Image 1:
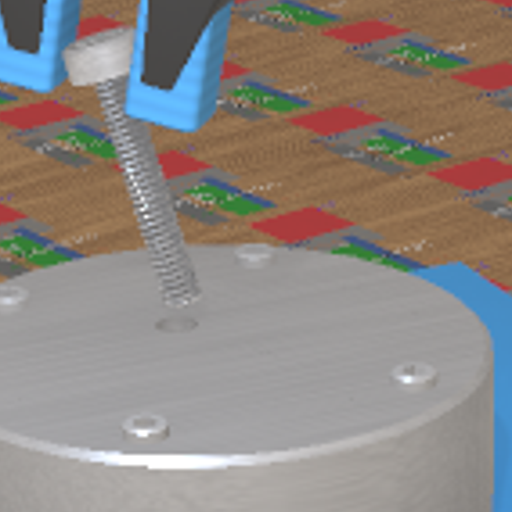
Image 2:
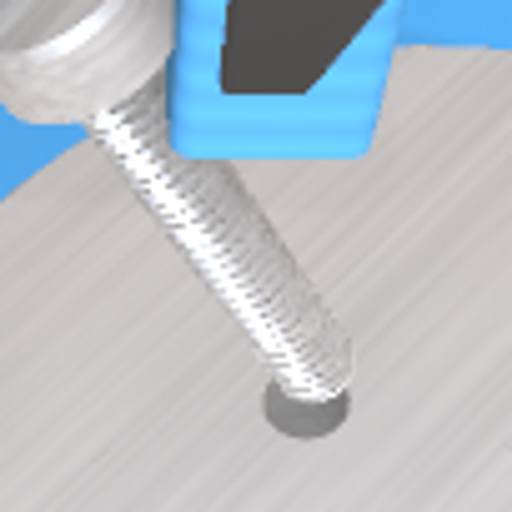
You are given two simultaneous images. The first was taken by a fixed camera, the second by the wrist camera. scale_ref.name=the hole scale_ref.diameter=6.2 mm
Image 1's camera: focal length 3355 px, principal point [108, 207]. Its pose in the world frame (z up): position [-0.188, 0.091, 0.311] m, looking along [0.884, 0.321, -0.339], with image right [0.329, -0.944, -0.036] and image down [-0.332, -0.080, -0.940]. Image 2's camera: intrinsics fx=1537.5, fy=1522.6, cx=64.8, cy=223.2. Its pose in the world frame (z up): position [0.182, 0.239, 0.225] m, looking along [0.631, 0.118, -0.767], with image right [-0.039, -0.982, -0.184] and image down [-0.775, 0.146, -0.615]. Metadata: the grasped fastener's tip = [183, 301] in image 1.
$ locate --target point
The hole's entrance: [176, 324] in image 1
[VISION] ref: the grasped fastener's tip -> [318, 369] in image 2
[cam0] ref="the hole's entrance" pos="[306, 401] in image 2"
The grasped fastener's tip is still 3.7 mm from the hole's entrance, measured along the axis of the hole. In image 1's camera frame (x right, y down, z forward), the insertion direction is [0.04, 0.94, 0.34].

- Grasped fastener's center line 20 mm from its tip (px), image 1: [142, 173]
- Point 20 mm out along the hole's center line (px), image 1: [172, 195]
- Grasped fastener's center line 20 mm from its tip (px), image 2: [203, 206]
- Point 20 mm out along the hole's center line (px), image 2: [285, 233]
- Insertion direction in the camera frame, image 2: [0.18, 0.62, 0.77]
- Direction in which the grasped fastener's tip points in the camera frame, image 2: [0.47, 0.57, 0.68]
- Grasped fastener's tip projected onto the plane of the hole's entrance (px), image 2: [321, 397]
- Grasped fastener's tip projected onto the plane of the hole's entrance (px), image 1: [184, 324]

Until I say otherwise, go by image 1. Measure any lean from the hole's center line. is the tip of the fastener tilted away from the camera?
no

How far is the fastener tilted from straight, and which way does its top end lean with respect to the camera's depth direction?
7 degrees, top end away from the camera

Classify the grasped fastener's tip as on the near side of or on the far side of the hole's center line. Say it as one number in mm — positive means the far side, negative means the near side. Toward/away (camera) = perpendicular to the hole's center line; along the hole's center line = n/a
-0.2

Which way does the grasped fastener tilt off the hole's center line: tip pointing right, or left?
Right

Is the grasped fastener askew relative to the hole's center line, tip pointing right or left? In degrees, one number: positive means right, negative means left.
16
